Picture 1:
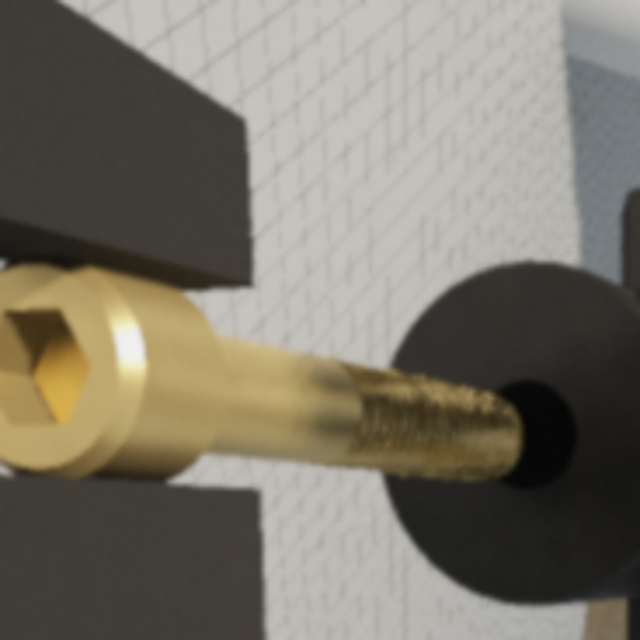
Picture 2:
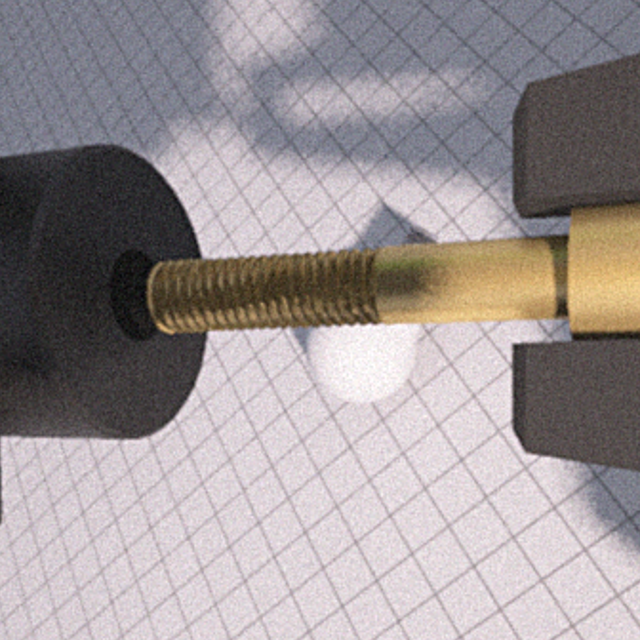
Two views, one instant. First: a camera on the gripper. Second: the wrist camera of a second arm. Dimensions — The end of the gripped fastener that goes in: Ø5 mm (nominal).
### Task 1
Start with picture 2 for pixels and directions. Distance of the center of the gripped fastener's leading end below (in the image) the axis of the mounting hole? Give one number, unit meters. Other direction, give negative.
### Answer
0.0002

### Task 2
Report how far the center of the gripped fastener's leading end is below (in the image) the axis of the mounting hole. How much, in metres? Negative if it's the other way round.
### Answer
0.0002

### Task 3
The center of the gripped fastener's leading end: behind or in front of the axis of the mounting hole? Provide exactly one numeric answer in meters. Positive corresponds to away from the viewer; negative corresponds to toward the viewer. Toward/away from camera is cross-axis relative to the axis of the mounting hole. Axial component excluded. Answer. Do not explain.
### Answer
0.0024

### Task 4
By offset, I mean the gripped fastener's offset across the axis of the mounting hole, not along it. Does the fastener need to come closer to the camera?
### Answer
Yes.

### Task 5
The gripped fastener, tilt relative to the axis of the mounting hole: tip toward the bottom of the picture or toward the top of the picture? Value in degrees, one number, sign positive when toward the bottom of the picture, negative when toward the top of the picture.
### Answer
0

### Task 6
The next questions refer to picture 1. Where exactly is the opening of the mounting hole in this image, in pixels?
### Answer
(526, 435)

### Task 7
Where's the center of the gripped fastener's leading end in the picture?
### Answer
(483, 436)

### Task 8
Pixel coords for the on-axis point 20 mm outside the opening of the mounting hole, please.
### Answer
(311, 400)

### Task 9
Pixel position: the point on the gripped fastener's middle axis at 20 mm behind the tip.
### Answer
(259, 402)

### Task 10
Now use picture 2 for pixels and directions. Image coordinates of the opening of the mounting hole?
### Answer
(138, 295)

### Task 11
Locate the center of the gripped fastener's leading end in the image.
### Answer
(165, 297)

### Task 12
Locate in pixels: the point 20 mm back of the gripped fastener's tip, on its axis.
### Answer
(447, 283)

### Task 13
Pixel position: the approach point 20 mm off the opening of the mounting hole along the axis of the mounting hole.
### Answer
(430, 280)

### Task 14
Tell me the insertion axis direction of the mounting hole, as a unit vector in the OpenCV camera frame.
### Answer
[-0.94, -0.01, 0.34]

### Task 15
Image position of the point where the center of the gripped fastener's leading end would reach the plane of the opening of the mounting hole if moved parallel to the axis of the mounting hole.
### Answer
(158, 298)

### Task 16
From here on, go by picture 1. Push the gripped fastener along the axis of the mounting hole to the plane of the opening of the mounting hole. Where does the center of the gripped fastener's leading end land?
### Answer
(488, 437)

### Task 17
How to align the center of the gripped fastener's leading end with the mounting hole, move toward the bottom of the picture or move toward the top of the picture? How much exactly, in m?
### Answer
0.0005 m up
